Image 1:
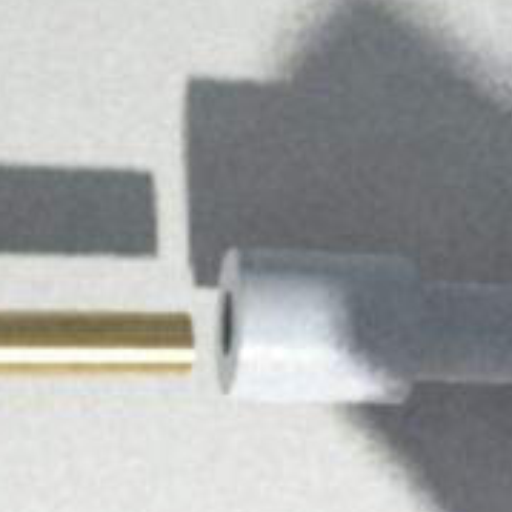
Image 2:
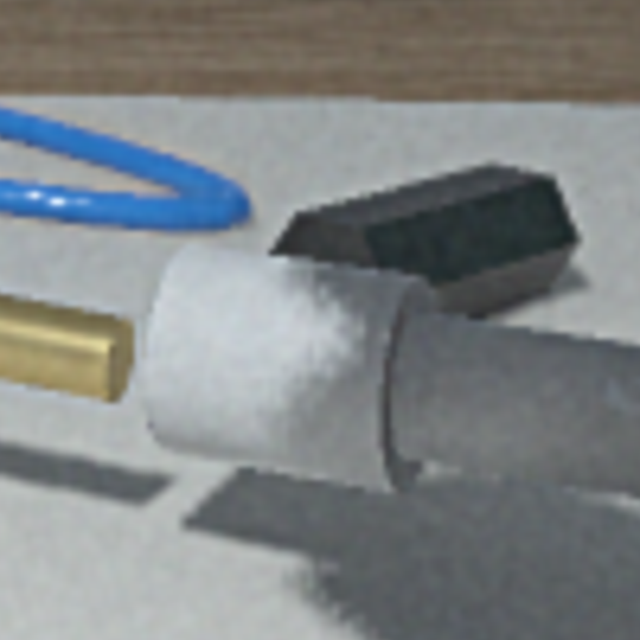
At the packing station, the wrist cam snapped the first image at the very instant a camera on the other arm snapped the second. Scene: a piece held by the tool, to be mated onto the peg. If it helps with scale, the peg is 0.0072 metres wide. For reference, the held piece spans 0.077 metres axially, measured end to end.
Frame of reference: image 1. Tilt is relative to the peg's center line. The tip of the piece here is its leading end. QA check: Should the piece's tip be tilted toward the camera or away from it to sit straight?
The tip should be tilted 2.4° toward the camera.
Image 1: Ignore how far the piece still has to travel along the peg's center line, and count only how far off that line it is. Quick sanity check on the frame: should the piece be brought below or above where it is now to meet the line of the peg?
Below
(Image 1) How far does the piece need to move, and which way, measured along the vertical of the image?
2 mm toward the bottom
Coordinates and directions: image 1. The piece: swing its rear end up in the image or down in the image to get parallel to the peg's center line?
up
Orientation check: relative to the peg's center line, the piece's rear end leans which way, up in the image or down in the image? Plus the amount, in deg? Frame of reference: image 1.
1.9 deg down
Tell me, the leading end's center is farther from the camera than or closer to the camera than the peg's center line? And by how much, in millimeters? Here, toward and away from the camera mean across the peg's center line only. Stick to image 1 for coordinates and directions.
1 mm closer
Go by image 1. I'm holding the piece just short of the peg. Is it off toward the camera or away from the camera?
It's off toward the camera.
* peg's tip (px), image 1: (187, 343)
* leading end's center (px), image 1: (227, 322)
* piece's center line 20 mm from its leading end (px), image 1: (396, 329)
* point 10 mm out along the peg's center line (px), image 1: (274, 343)
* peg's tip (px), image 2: (121, 360)
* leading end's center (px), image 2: (178, 347)
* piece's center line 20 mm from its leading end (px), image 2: (405, 383)
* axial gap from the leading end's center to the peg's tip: 4 mm
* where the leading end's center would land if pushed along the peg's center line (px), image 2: (131, 338)
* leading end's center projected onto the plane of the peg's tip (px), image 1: (190, 322)
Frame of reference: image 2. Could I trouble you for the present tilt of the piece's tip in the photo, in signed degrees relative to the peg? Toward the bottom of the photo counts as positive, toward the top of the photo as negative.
+1.7°
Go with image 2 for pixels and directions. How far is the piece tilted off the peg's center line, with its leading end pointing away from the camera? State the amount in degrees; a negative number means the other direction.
2.5
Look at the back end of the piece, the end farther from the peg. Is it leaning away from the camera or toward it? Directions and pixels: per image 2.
Toward it
